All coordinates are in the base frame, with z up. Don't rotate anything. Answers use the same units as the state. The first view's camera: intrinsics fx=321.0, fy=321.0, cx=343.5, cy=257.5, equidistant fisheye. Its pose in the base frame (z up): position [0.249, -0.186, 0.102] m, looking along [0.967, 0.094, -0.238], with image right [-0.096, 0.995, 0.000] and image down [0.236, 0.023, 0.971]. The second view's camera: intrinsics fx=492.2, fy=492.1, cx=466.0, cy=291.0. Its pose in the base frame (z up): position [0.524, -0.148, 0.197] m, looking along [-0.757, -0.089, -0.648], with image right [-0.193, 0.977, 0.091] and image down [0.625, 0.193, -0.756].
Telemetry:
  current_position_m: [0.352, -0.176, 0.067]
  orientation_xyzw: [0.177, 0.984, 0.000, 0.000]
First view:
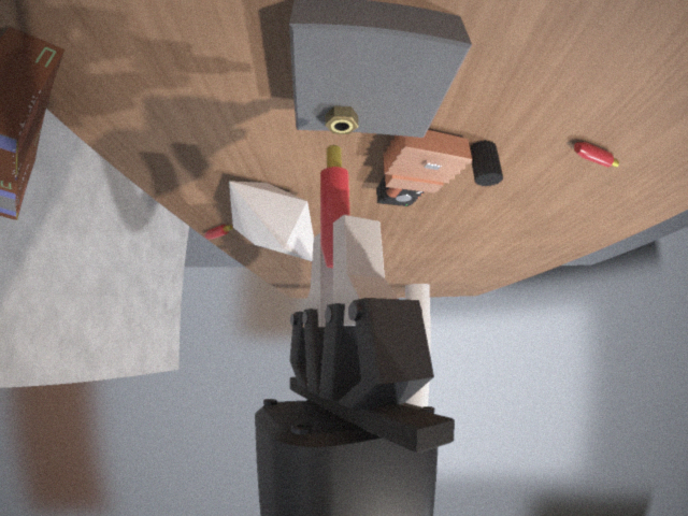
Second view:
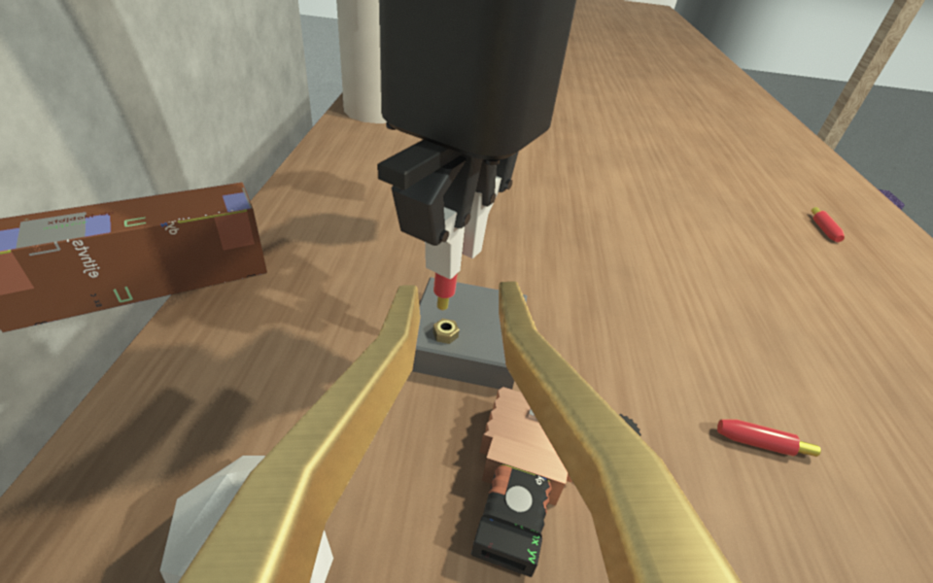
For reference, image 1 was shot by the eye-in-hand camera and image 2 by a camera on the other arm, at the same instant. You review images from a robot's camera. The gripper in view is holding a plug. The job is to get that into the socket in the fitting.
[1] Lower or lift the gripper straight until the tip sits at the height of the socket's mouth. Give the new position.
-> [0.352, -0.176, 0.056]
